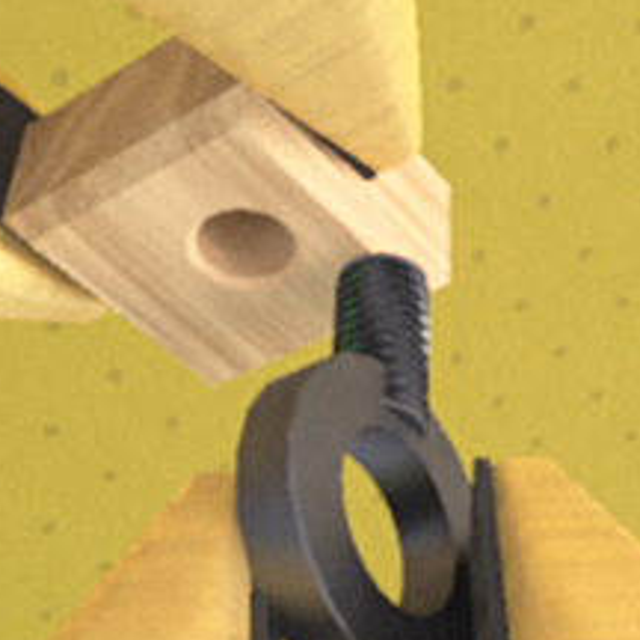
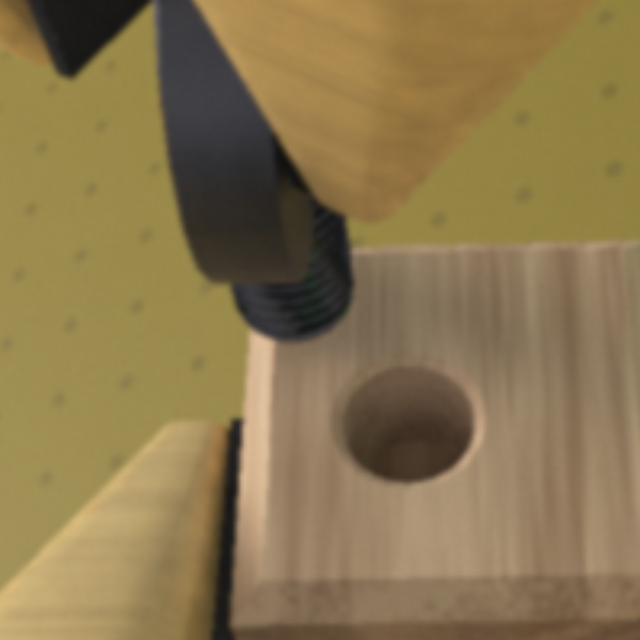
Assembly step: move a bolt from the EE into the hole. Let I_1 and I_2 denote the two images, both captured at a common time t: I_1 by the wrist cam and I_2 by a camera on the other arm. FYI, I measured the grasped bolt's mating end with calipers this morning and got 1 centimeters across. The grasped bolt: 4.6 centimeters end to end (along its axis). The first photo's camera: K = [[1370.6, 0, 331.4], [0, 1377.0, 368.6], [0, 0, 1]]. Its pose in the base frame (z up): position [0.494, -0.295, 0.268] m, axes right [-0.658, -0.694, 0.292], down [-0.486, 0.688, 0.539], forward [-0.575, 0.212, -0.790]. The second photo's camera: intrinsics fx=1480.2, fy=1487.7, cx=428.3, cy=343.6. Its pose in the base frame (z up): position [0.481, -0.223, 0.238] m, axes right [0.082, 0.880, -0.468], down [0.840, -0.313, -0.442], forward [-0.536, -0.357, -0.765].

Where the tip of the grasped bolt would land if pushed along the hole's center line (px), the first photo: x=382, y=279
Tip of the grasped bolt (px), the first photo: x=382, y=281
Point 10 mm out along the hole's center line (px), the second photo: x=403, y=348
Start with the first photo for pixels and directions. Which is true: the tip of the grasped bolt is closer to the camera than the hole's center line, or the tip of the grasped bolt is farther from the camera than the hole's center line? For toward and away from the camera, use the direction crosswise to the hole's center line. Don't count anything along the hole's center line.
Farther
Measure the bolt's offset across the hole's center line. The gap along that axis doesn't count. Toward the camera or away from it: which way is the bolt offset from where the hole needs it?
Away
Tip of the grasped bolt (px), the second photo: x=294, y=294
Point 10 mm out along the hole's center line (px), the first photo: x=235, y=325
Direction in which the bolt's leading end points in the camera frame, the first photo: [0.05, -0.79, 0.61]
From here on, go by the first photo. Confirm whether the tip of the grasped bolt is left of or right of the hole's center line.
Right
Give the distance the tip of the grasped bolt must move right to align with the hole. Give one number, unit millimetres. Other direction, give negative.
-14
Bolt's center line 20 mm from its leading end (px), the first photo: x=377, y=440
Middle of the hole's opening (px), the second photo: x=408, y=418
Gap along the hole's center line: 0 mm
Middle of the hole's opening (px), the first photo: x=244, y=250
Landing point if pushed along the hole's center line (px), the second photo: x=295, y=296
